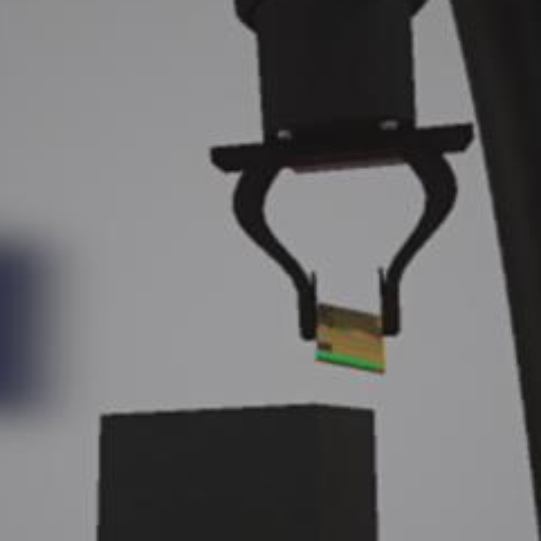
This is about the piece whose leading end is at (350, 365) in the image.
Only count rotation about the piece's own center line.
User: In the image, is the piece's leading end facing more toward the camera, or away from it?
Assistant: Toward
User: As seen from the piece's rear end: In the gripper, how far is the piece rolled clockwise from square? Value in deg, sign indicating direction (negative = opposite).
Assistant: -18
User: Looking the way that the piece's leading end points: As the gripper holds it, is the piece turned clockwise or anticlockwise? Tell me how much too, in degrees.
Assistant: Anticlockwise, 18°
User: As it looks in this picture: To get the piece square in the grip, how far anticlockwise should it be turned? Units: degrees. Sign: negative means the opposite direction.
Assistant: 18
